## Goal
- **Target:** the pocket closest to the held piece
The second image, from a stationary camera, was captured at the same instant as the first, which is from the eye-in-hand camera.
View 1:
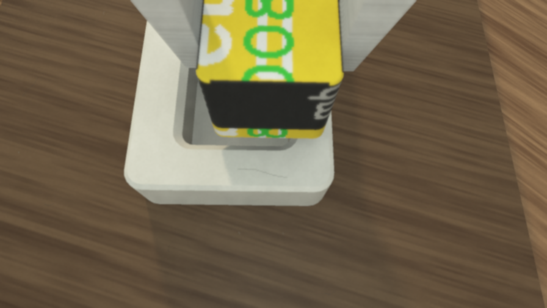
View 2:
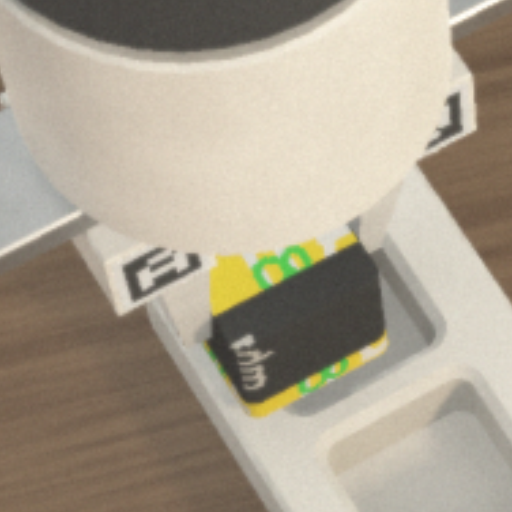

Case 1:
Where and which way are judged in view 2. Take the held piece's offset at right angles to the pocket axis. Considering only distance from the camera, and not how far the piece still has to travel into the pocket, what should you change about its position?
Move it farther from the camera
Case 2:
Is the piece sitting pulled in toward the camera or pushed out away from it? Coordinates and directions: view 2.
Pulled in toward the camera, 2.8 mm.
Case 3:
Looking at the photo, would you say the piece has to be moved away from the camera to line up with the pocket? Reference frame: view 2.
Yes
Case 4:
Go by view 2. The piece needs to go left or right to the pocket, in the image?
Right
